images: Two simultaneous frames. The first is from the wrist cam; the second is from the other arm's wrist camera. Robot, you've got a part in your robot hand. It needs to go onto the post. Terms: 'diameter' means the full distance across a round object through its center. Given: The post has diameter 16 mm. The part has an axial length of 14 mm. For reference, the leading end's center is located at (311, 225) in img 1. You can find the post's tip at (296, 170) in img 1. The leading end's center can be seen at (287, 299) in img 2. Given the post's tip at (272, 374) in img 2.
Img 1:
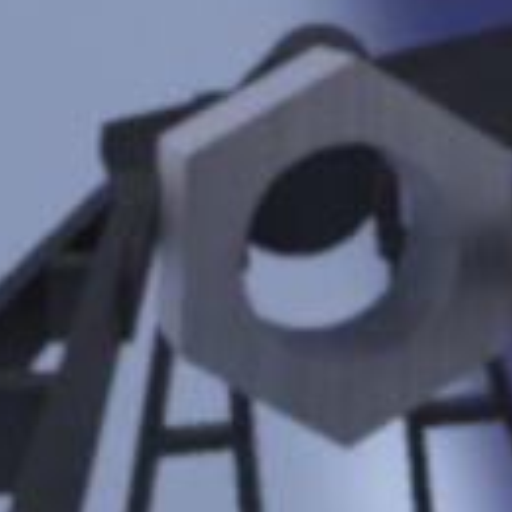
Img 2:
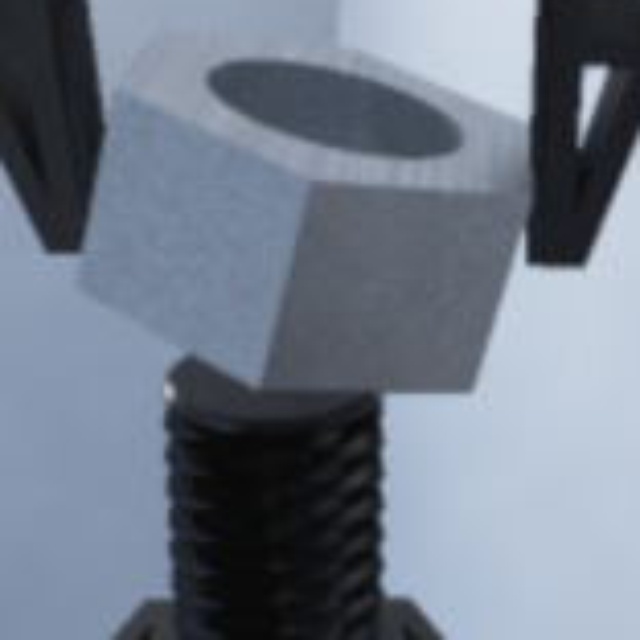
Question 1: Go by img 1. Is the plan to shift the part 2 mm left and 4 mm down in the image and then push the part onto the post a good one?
No. That move goes the wrong way. Swing the part's tail end 14.1 deg left, pivoting on its leading end. Shift the part 2 mm left and 4 mm up in the image. Then push it straight on.
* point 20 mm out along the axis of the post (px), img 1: (288, 201)
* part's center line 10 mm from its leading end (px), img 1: (340, 245)
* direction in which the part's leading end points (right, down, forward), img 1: [-0.26, 0.02, 0.97]
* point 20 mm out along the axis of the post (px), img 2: (267, 94)
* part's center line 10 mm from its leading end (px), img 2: (322, 159)
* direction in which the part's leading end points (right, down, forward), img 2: [-0.23, 0.88, 0.41]
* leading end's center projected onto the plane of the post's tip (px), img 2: (289, 397)
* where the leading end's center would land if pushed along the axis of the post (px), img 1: (313, 213)
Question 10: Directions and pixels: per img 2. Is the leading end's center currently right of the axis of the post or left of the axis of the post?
right
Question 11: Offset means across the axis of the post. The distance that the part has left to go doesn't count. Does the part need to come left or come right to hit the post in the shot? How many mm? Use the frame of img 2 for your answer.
Left, 1 mm
